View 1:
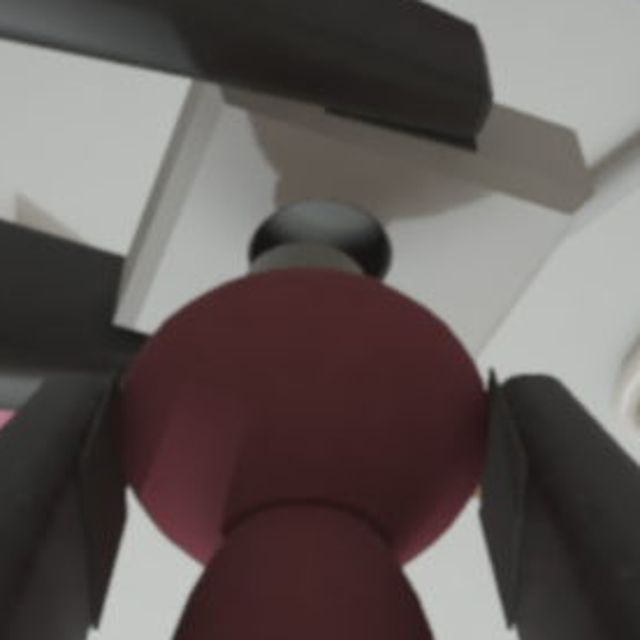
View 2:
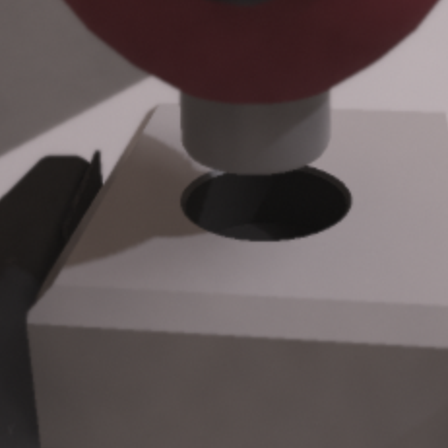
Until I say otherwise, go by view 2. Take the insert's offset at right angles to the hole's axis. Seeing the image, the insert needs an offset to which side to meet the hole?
The right

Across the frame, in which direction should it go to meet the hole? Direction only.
right

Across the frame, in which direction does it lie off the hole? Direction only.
left

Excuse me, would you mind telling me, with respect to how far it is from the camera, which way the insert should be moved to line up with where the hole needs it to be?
Farther from the camera
